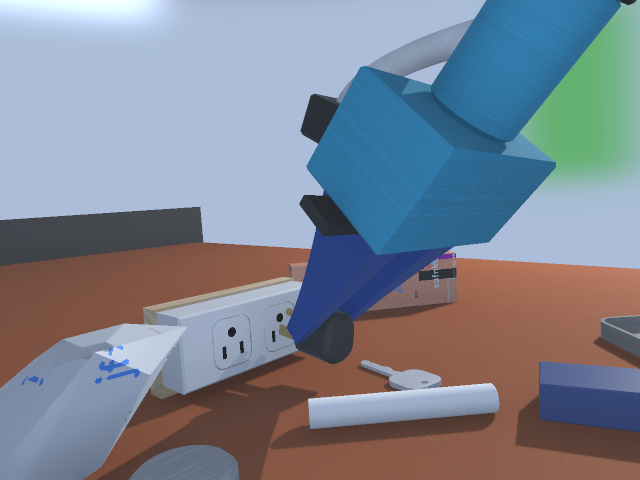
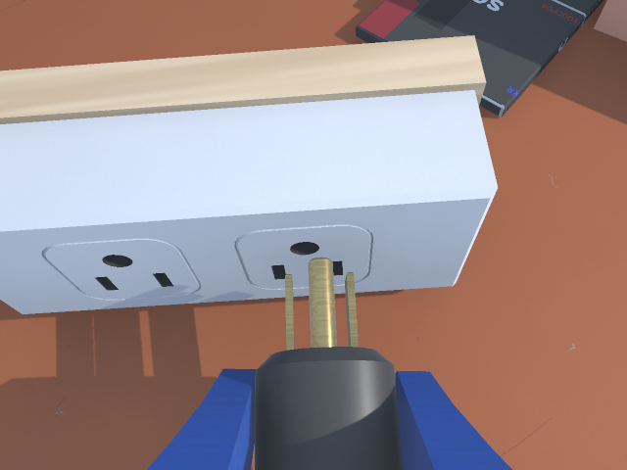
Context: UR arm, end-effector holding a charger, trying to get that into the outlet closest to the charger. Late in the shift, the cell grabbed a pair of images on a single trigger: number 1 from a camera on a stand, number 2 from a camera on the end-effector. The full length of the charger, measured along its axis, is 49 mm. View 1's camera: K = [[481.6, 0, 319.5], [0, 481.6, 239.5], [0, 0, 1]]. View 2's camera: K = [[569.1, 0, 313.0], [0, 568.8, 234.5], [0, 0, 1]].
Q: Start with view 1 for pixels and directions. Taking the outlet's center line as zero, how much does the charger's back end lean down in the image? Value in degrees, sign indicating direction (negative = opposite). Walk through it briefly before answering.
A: Tip at [287, 319]
30 mm back along its center line: [320, 331]
If it were straight, that would be at [320, 326]
The difference has a component of 5.6 px down in the image
At about 1.65 px/mm, that's 5.6 / 1.65 = 3.4 mm
Its back end leans asin(3.4 / 30) = 7° that way, so its tip points up in the image
Answer: 7

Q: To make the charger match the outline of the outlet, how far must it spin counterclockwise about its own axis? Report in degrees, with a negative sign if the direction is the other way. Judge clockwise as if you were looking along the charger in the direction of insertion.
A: 3

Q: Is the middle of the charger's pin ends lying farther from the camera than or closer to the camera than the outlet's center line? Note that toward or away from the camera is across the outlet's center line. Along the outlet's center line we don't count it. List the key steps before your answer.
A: View 1: tip at [287, 319], outlet at [280, 326]
View 2: tip at [319, 269], outlet at [306, 260]
Let g be the gap along the axis, d the offset away from view 1's camera, and s the offset downward in view 1
s ≈ -5.1 mm
In view 1 it looks 3.6 mm out along the axis: 0.68 g + 0.73 d + 0.01 s = 3.6
In view 2 it looks 2.6 mm across the axis (right is positive): 0.95 d - 0.33 s = 2.6
Solving: g = 4.3 mm, d = 1.0 mm
Answer: Farther
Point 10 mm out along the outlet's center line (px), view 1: [290, 328]
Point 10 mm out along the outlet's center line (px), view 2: [308, 304]
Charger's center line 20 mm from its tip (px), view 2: [323, 369]
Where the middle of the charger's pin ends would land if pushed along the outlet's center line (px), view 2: [318, 250]
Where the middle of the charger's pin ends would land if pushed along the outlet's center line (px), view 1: [283, 318]

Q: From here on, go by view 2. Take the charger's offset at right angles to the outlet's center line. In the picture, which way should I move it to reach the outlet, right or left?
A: left

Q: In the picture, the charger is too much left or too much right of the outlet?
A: Too much right
